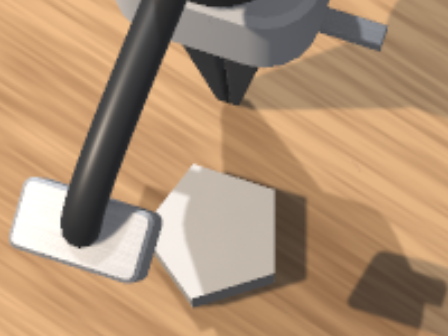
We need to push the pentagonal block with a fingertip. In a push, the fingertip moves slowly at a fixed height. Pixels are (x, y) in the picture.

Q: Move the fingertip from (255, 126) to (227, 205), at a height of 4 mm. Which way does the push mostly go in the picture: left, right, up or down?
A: down

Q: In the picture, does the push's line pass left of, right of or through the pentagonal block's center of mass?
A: Through it

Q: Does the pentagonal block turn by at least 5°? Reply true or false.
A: false
